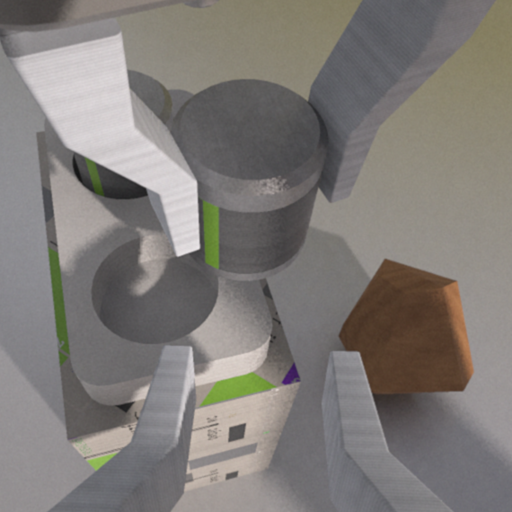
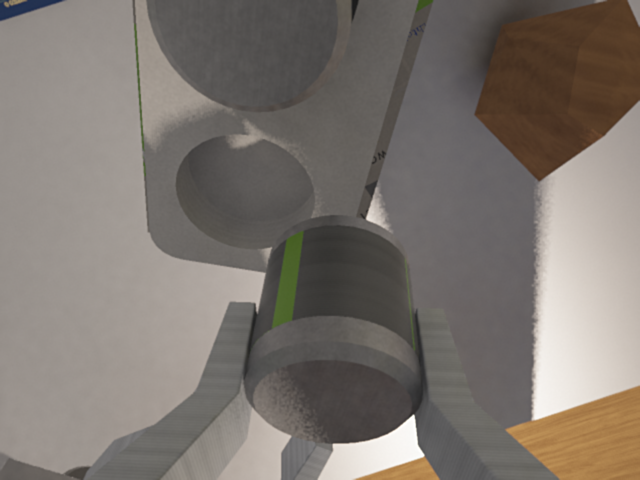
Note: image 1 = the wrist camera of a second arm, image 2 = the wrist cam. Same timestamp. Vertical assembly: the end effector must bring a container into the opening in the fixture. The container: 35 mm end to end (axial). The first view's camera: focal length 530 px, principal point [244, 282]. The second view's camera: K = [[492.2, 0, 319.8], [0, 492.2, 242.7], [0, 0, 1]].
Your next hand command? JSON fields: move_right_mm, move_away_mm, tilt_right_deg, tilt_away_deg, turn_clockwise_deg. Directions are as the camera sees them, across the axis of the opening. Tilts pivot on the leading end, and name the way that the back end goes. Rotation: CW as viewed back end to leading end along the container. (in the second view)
{"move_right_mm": -23.9, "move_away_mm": -0.9, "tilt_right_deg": 1, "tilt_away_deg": -1, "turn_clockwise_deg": 0}
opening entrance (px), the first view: [155, 286]
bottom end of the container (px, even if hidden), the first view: [243, 231]
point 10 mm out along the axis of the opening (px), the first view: [151, 266]
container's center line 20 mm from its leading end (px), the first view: [246, 178]
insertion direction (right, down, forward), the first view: [-0.04, 0.52, 0.86]
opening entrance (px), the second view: [245, 197]
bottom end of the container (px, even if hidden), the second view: [338, 263]
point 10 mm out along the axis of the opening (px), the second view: [238, 222]
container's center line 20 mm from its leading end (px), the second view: [335, 335]
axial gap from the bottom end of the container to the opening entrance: 18.1 mm
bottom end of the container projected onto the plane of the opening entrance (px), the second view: [339, 214]
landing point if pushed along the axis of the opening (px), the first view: [240, 270]
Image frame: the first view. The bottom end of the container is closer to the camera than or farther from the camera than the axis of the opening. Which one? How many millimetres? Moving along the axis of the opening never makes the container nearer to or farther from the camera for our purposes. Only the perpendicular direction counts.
3.8 mm farther
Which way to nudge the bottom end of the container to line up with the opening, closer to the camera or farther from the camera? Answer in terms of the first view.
closer
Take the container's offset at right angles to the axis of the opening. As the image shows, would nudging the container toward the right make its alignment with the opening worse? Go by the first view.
Yes
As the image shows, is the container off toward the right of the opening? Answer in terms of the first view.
Yes
